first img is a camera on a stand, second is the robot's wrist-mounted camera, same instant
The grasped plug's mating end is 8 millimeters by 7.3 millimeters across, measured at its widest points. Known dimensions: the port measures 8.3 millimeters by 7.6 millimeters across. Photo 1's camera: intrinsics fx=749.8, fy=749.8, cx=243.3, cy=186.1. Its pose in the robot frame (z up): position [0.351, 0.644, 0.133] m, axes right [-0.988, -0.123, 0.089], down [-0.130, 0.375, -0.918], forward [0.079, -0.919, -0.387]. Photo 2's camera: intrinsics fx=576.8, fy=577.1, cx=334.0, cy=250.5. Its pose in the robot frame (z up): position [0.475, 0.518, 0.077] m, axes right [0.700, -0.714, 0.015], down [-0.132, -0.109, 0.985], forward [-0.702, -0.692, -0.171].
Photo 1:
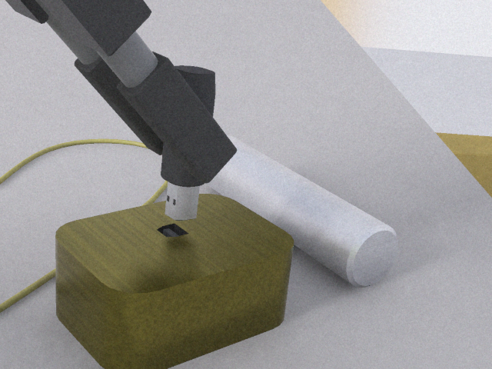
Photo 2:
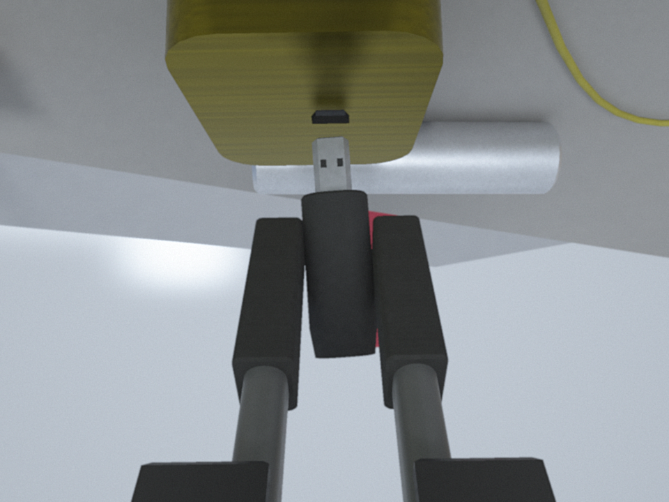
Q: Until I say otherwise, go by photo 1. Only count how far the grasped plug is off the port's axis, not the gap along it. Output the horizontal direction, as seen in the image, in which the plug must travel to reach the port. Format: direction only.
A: left
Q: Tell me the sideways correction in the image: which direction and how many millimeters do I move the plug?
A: Left, 2.2 mm
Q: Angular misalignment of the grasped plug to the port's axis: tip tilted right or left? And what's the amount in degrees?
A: left, 2°
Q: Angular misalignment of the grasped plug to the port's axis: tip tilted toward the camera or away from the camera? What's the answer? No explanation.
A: toward
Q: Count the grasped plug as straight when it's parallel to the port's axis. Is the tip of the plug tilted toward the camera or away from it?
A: toward
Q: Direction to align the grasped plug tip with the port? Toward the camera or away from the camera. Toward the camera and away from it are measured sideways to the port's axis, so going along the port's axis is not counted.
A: toward
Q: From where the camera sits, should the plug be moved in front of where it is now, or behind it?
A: in front
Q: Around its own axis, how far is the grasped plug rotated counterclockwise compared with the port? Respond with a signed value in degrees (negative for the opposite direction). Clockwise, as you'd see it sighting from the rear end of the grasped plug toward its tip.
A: 0
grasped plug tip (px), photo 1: [179, 216]
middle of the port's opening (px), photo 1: [171, 230]
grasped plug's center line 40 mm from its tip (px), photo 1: [191, 90]
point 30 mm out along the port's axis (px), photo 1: [176, 141]
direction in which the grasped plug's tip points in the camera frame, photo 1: [-0.12, 0.95, 0.30]
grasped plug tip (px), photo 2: [330, 141]
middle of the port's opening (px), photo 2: [330, 117]
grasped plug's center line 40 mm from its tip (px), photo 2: [343, 325]
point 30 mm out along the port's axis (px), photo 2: [332, 253]
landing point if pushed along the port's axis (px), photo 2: [329, 121]
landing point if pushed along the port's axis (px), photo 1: [178, 229]
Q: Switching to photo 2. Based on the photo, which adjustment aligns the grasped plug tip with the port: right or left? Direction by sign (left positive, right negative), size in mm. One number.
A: -0.1
